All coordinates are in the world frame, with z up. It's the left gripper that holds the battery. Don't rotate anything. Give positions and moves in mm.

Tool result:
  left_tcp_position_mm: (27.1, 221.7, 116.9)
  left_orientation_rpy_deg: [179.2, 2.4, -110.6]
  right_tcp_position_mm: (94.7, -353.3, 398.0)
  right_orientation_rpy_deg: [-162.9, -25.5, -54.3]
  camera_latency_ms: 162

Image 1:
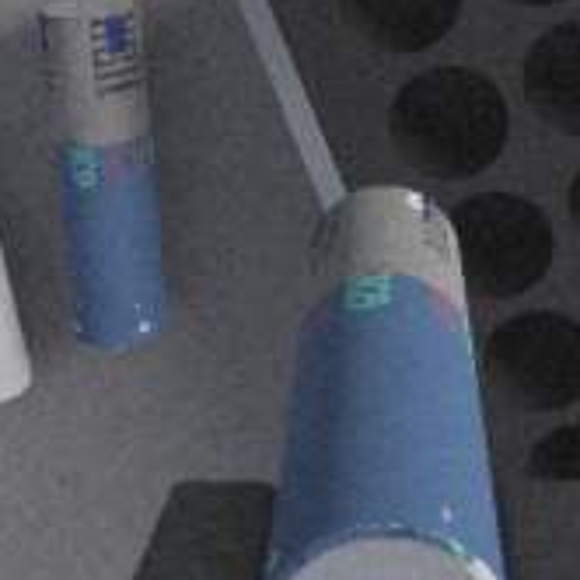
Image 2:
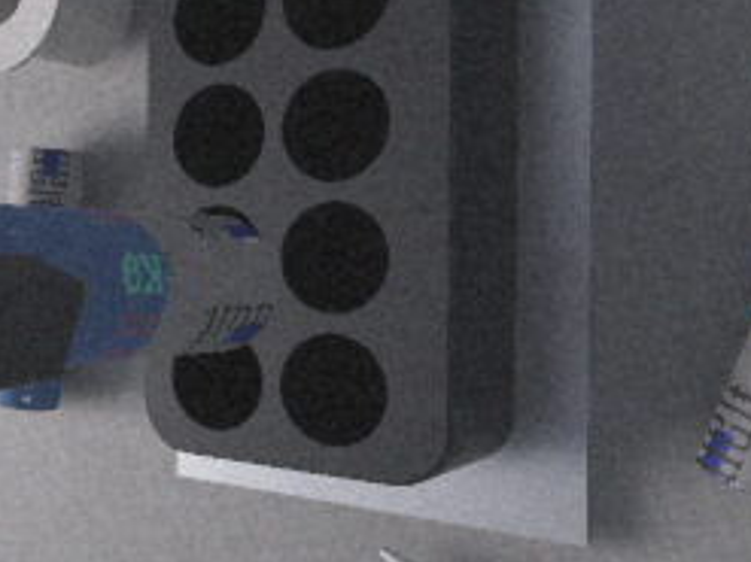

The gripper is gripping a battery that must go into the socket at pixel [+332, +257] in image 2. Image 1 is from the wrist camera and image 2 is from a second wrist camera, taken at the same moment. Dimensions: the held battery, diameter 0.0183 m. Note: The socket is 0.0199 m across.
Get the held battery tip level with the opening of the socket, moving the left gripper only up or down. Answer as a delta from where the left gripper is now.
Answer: (0.0, 0.0, -50.2)
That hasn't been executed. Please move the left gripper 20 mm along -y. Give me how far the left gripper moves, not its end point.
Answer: (0.0, -20.0, 0.0)
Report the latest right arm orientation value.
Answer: [-162.9, -25.5, -54.3]
